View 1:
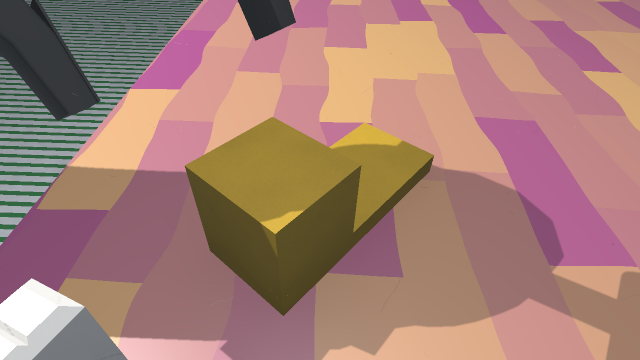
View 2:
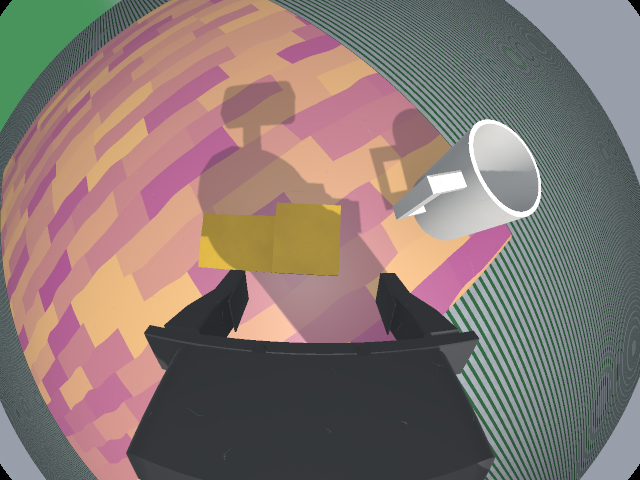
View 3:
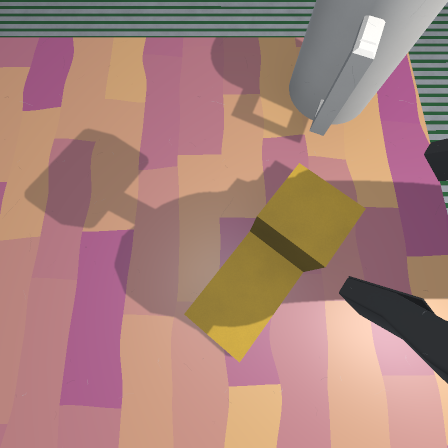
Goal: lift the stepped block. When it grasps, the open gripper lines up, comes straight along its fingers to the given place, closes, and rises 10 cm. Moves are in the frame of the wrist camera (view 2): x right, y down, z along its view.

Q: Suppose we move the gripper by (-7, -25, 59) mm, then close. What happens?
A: It's held firmly, and lifts cleanly.

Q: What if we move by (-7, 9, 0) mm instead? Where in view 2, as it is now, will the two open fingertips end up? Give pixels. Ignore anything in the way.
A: (236, 300) and (365, 304)

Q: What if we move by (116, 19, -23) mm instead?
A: (466, 324) and (544, 308)

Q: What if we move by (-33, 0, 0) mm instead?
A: (195, 282) and (317, 288)
